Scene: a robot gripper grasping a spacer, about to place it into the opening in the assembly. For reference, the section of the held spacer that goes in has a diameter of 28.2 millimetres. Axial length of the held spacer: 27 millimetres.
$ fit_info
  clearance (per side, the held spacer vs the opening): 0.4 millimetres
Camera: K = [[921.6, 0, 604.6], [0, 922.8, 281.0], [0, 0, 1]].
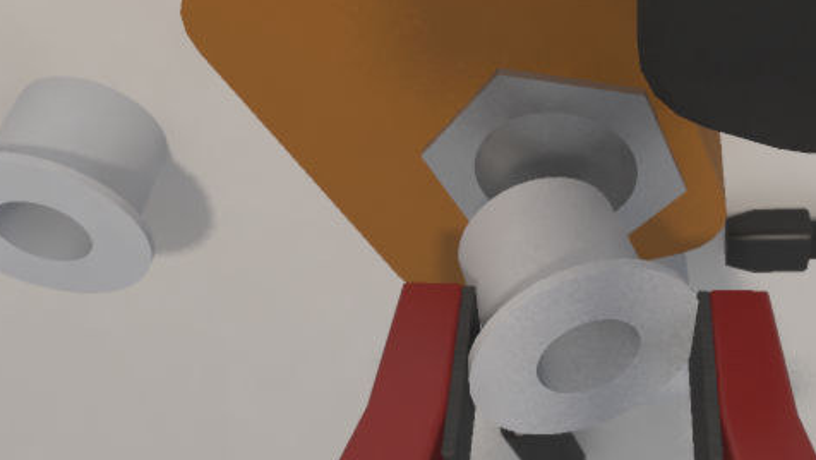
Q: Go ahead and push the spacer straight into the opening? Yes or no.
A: No. Tilt the spacer's rear end 20° to the left and 8° away from the viewer, pivoting on its leading end. Move the spacer 2.3 mm to the right and 4.8 mm toward the viewer. Then slide it straight in.
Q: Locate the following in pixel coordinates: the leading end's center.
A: (538, 241)
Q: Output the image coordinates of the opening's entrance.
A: (556, 173)
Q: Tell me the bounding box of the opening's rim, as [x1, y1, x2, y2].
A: [474, 112, 637, 226]
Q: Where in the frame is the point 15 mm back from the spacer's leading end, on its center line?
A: (564, 302)
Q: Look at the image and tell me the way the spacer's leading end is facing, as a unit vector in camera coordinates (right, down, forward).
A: [-0.34, -0.69, 0.64]
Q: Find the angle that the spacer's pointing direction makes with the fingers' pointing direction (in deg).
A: 21
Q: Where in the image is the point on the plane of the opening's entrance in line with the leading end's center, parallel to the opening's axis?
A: (542, 190)
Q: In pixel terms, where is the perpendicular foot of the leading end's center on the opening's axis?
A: (552, 224)
